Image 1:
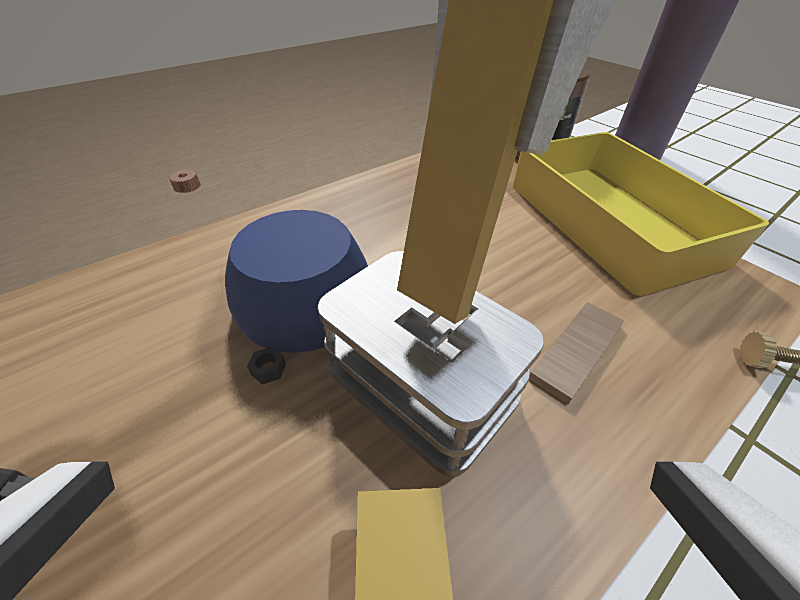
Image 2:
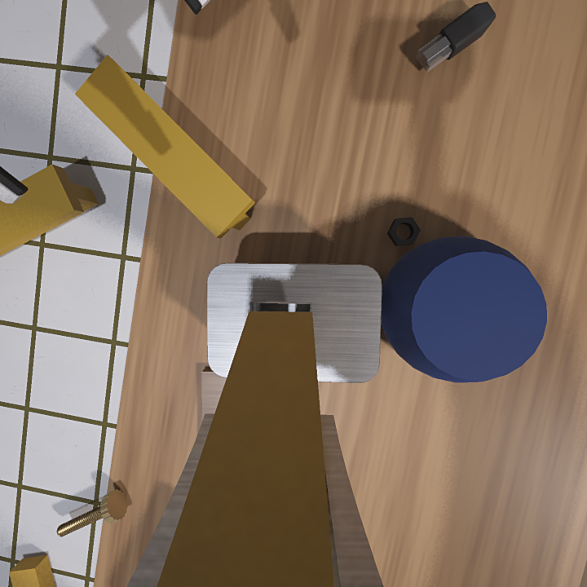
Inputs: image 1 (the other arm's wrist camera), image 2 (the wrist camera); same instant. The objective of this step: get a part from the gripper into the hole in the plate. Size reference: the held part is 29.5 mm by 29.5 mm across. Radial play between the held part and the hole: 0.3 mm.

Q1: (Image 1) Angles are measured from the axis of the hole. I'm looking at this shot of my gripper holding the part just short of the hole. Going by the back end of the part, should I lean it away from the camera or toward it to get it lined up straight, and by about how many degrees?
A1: Toward the camera, 15.6°
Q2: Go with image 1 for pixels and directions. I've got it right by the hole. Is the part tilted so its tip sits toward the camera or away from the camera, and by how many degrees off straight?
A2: Tip toward the camera, 15.6°
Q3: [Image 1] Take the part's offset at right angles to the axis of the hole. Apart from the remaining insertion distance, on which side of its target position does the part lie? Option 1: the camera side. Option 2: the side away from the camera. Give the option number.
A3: 2
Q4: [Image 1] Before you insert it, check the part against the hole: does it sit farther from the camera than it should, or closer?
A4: Farther
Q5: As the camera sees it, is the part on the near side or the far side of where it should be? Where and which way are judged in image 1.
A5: the far side
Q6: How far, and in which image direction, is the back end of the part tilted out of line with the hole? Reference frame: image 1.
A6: 5.6° to the right
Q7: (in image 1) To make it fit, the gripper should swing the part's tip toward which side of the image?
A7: Right
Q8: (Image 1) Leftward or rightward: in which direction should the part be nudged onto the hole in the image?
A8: Rightward
